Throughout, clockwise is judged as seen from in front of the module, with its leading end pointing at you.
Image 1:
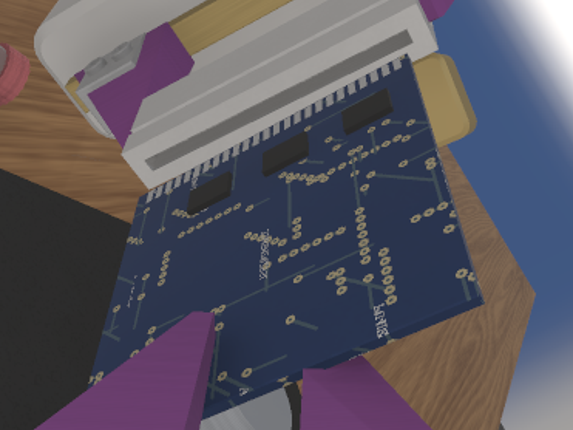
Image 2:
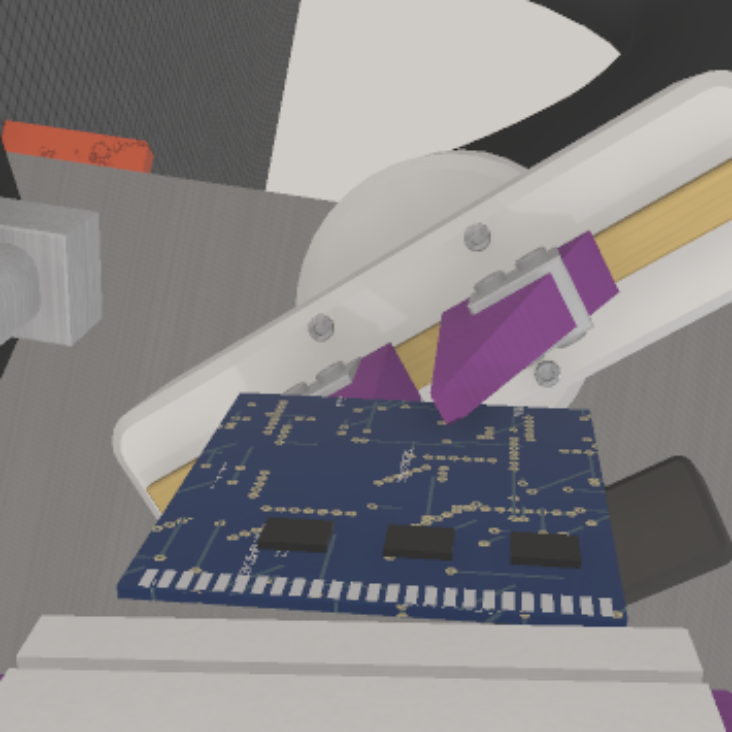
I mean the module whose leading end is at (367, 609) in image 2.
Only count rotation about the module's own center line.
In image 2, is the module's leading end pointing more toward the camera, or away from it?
Toward
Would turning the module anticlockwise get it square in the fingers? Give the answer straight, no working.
Yes
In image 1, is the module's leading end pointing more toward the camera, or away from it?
Away
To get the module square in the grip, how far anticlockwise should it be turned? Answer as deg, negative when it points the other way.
+31
